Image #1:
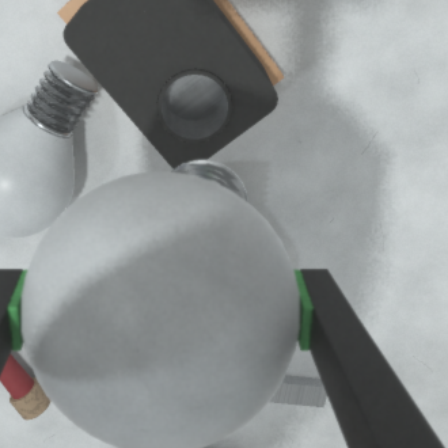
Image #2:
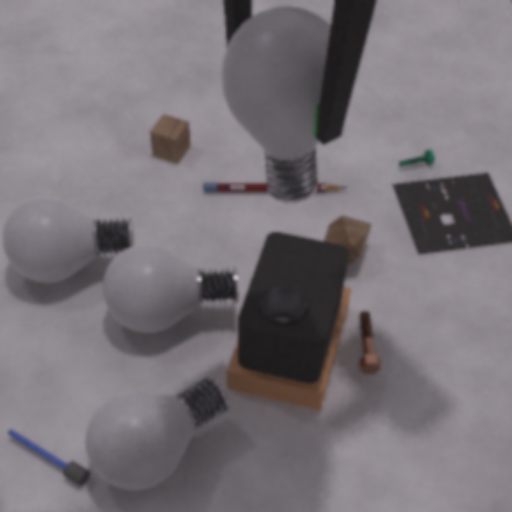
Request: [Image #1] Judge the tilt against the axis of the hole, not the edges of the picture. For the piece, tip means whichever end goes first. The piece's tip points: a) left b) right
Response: b
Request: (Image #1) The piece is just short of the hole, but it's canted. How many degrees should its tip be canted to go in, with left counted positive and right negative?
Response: +11°
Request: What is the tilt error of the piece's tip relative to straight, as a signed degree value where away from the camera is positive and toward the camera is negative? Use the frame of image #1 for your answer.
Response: +2°
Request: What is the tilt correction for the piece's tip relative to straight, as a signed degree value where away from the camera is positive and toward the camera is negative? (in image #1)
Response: -2°
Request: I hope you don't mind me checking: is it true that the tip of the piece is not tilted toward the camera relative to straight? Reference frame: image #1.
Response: Yes
